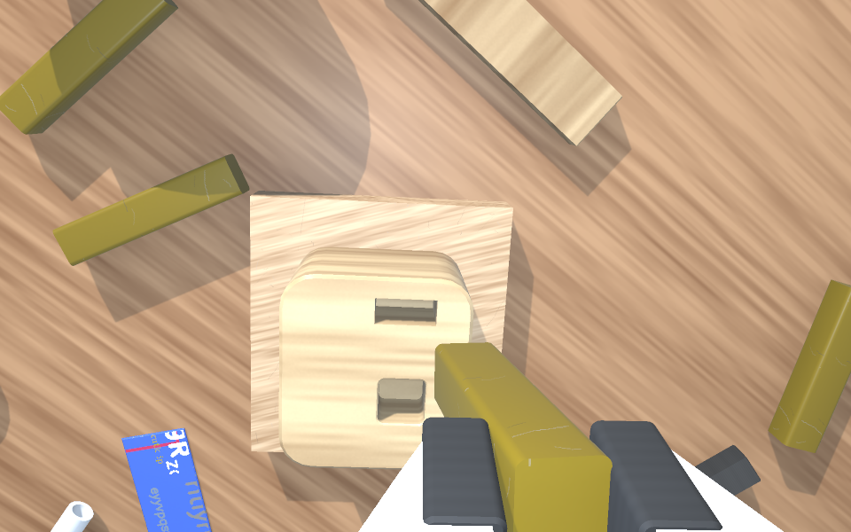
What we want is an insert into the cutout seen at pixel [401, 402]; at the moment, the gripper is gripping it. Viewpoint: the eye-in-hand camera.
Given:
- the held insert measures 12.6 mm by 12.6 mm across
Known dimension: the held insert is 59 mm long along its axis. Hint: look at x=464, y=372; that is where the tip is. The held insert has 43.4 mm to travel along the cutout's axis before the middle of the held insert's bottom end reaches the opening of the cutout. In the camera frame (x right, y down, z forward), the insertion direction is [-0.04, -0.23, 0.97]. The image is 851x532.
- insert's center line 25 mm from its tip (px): x=495, y=414
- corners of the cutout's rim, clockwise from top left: x=378, y=379, x=426, y=380, x=424, y=424, x=377, y=423
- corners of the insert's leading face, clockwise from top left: x=435, y=343, x=495, y=342, x=493, y=401, x=434, y=403
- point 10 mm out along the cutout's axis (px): x=402, y=418
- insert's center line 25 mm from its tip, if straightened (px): x=478, y=427
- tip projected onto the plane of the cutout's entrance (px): x=448, y=312
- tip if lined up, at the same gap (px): x=403, y=486

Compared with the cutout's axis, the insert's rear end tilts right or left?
right

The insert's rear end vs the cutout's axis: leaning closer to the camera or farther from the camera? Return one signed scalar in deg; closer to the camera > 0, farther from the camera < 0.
4.5

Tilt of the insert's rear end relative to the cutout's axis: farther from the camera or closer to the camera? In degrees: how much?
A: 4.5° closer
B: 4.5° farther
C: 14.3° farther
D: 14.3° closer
A

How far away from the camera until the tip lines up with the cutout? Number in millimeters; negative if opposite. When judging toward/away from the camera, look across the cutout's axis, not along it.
24.0

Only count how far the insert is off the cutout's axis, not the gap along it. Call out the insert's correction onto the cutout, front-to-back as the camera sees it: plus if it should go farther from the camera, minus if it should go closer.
+24.0 mm

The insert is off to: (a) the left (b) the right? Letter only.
b

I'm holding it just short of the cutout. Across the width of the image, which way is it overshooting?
To the right.
